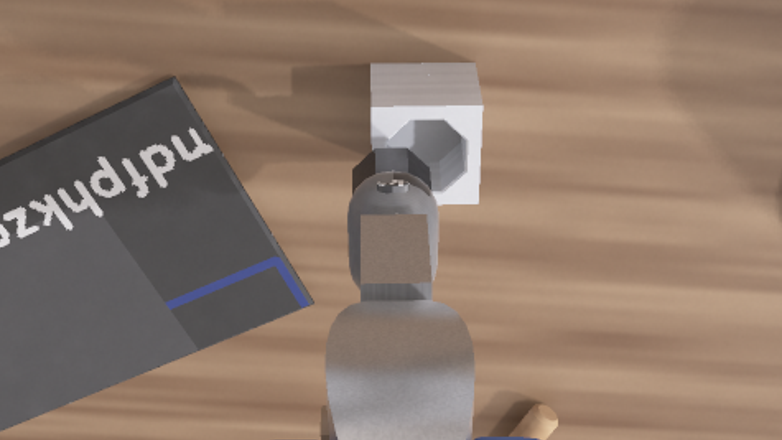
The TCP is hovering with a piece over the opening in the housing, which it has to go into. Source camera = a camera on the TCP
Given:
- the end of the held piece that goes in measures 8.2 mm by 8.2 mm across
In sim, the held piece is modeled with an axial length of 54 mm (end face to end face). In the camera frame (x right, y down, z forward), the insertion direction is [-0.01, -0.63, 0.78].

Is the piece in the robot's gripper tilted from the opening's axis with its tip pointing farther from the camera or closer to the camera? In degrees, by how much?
Closer, 0.5°
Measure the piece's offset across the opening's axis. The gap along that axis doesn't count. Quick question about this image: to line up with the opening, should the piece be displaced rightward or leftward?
It should be displaced rightward.
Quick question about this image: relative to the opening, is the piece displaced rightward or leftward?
It's displaced leftward.
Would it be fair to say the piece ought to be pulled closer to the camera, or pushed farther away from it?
pulled
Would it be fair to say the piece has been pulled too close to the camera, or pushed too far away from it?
pushed
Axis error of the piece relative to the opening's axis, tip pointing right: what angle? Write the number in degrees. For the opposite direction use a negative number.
0.1
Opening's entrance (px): [426, 157]
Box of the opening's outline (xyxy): [386, 120, 466, 192]
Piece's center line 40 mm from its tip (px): [399, 423]
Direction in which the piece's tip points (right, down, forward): [-0.01, -0.63, 0.78]
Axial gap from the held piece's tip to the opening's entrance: 2.4 mm
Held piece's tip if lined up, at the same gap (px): [427, 167]
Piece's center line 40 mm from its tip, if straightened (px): [399, 420]
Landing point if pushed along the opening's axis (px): [390, 170]
